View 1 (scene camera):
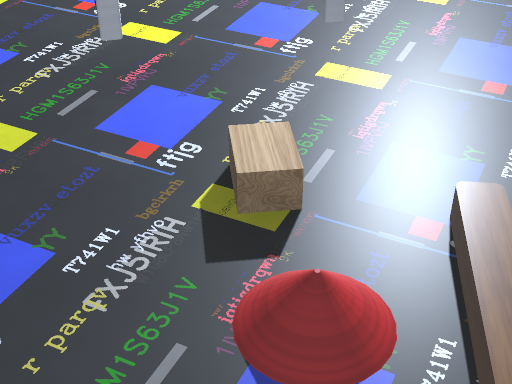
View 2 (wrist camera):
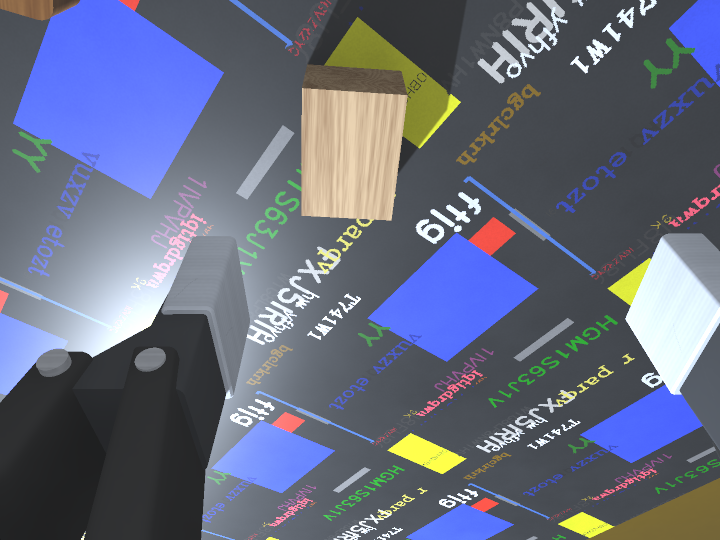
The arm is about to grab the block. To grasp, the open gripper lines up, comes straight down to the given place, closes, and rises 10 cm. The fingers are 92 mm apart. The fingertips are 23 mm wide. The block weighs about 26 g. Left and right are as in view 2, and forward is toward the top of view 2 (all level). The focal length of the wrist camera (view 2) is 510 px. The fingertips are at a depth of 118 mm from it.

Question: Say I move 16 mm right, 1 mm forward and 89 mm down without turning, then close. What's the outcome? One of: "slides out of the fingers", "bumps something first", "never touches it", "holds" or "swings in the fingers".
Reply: bumps something first

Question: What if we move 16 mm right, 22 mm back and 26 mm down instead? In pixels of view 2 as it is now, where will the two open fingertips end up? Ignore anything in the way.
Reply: (322, 284) and (630, 282)

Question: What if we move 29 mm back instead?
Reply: (259, 367) and (604, 364)

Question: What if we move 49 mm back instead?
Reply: (267, 415) and (584, 412)

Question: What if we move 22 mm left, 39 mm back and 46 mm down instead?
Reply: (219, 284) and (483, 283)

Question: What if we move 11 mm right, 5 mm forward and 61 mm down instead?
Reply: (307, 149) and (594, 148)

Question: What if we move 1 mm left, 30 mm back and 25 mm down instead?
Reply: (268, 304) and (568, 302)
